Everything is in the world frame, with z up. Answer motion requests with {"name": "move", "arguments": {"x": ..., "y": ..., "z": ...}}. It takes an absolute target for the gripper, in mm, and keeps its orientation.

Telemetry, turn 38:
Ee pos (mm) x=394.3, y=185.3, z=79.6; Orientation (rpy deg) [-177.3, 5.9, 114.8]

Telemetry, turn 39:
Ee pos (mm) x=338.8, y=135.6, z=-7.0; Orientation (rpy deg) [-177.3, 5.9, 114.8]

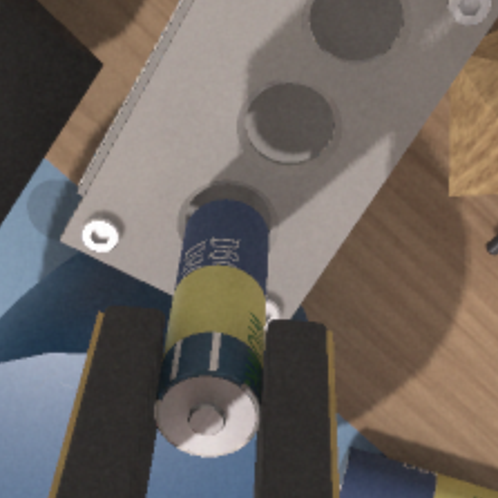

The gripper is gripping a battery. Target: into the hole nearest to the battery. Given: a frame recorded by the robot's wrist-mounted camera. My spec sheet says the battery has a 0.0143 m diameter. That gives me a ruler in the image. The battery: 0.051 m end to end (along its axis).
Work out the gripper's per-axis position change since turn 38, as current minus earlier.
x=-55.5, y=-49.7, z=-86.6
